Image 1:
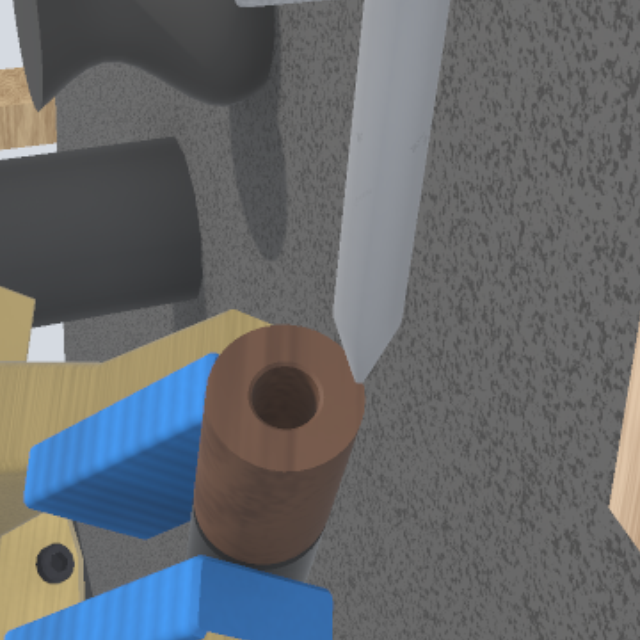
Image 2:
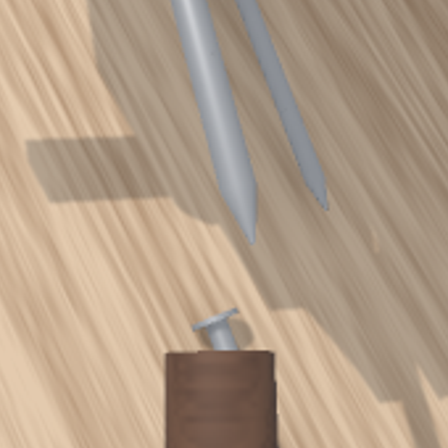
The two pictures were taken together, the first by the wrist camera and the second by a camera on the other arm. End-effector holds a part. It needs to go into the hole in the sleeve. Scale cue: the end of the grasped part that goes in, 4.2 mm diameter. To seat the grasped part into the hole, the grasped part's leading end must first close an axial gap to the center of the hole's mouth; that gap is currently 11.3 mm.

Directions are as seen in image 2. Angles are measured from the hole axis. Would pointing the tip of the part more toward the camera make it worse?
No
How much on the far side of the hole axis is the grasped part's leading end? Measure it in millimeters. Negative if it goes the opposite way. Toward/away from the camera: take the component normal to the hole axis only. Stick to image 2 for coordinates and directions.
4
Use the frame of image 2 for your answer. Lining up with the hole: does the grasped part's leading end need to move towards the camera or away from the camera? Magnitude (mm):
towards, 4 mm
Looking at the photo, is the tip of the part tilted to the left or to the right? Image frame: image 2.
To the right.
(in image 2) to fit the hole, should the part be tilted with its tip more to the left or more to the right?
left
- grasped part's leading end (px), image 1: (359, 379)
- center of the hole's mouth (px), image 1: (286, 395)
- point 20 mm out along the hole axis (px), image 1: (318, 255)
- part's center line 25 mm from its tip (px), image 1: (397, 74)
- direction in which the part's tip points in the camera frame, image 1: [-0.11, 0.73, 0.68]
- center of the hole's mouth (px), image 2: (219, 352)
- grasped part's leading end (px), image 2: (253, 244)
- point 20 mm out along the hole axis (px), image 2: (215, 159)
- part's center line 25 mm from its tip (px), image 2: (197, 33)
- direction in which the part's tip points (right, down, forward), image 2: [0.24, 0.92, -0.31]
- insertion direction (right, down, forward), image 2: [0.01, 0.93, -0.36]
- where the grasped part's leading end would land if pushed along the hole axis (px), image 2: (257, 353)
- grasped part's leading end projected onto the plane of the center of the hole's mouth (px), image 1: (337, 448)
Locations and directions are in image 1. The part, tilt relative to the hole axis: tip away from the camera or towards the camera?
towards
